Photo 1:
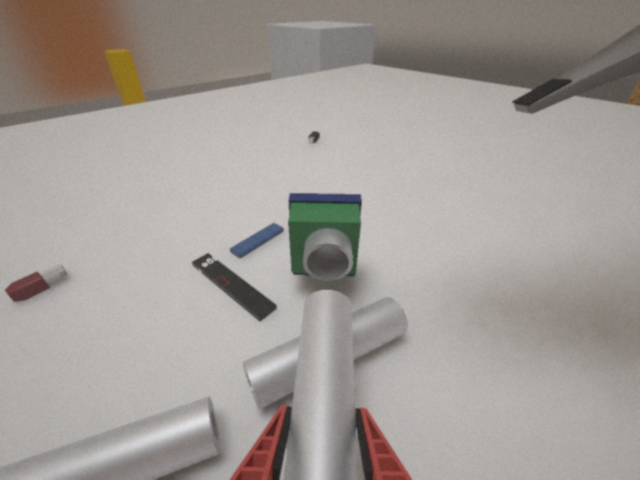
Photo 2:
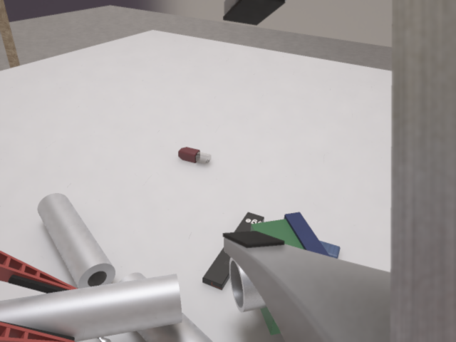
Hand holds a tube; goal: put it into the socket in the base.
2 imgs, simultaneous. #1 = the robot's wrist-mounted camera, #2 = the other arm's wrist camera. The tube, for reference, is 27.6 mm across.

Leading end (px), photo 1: (327, 306)
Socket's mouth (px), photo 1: (327, 263)
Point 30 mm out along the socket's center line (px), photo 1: (327, 296)
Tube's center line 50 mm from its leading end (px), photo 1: (324, 390)
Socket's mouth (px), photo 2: (236, 283)
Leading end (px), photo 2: (178, 297)
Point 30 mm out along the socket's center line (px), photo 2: (187, 293)
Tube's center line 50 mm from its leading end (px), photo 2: (89, 312)
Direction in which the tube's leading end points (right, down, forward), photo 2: [0.97, -0.09, 0.22]
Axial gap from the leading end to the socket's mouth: 35.3 mm
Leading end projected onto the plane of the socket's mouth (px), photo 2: (236, 286)
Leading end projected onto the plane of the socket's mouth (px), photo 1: (328, 265)
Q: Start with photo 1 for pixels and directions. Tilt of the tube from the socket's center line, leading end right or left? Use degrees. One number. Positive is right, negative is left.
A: 1
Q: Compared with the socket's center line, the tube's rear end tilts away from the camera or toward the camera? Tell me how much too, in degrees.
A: 0°
